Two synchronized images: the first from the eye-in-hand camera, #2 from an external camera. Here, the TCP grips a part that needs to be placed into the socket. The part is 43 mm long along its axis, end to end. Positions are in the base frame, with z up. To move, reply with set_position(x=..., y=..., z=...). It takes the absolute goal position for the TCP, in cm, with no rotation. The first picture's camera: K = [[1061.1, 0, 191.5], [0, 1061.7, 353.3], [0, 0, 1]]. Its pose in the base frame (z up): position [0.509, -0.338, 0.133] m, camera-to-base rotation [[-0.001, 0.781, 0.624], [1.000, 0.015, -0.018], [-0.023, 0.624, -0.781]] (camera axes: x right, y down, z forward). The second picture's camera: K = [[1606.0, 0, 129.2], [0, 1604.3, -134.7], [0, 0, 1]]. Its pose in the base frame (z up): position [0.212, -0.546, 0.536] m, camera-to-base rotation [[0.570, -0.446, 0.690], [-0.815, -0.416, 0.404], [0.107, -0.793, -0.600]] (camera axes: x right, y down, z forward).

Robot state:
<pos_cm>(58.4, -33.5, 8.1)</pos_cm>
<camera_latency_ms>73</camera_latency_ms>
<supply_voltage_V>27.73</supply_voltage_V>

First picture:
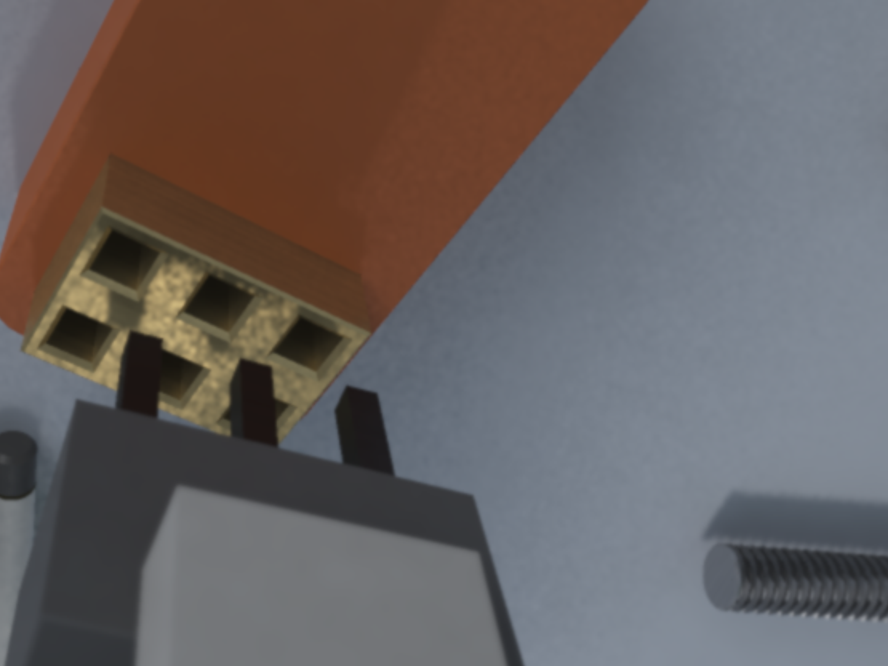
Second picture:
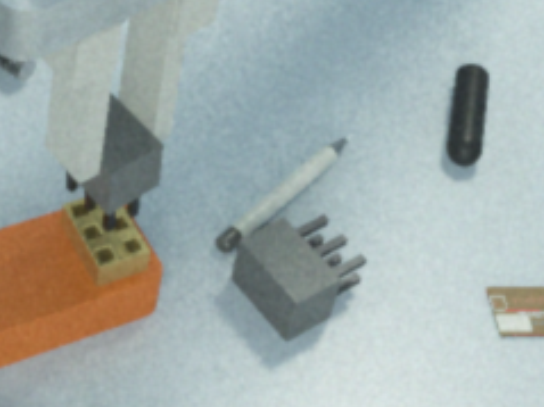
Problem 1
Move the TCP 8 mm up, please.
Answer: set_position(x=58.4, y=-33.5, z=8.9)
